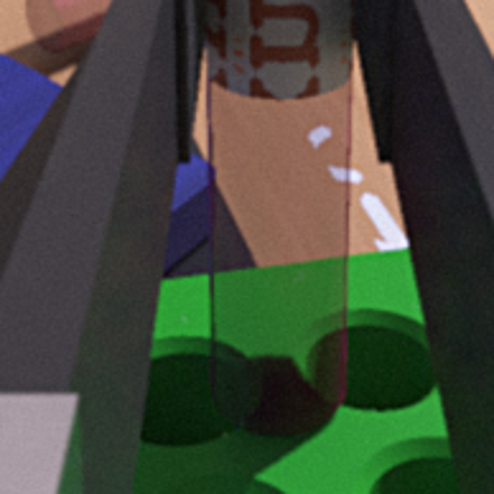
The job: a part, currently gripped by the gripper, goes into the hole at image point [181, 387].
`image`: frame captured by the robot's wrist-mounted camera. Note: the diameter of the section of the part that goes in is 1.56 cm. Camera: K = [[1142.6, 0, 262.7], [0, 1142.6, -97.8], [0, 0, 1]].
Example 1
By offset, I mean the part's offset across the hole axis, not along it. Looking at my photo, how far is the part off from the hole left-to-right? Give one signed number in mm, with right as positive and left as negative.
+11 mm

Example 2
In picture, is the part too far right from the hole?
Yes

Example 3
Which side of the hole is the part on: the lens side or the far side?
the lens side

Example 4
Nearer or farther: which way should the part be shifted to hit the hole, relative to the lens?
Farther

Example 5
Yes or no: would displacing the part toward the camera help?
No
